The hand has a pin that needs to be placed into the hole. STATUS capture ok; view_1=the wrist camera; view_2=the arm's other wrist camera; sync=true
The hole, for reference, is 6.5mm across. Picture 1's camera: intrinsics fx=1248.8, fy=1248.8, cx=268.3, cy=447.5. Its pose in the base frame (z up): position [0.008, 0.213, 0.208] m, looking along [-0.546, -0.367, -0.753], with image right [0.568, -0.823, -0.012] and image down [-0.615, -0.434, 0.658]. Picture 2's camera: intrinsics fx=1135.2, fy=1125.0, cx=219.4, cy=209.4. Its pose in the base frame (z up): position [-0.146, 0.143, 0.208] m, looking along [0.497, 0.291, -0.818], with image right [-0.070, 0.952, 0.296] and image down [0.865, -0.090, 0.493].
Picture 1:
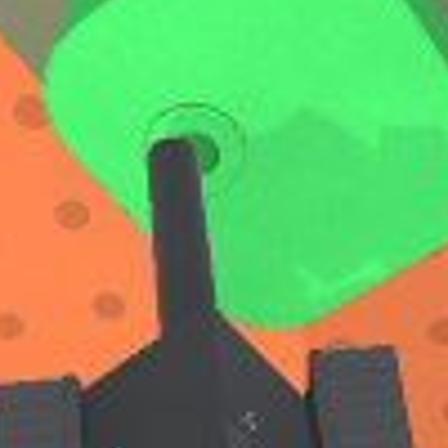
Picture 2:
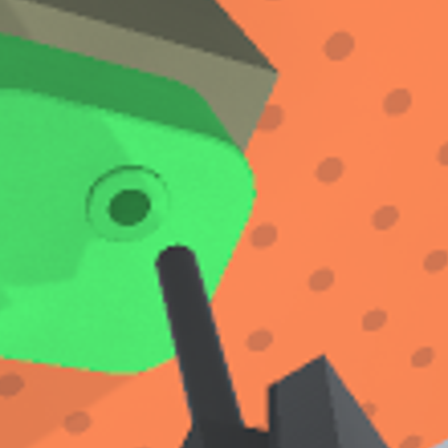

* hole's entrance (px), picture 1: [193, 155]
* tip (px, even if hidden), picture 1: [171, 157]
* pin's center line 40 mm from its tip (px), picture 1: [194, 374]
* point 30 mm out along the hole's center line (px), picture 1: [178, 288]
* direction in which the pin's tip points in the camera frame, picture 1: [-0.11, -0.68, 0.73]
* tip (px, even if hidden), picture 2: [175, 260]
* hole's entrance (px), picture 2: [129, 207]
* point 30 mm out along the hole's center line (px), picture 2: [183, 321]
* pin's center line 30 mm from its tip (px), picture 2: [211, 398]
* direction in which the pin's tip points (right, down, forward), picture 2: [-0.18, -0.54, 0.82]
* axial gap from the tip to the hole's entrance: 10.6 mm
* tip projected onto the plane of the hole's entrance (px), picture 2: [157, 223]
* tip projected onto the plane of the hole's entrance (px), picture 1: [177, 116]

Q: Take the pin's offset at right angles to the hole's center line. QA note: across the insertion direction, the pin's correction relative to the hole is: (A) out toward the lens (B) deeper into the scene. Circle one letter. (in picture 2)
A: A

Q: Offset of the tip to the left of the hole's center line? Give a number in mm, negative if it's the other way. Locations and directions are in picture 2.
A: -2.7

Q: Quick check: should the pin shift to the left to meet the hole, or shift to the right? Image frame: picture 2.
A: It should shift to the left.

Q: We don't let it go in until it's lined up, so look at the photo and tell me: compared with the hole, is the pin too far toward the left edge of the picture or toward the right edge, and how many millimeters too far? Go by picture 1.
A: Toward the left edge, 2.6 mm

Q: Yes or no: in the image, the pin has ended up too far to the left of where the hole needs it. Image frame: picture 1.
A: Yes
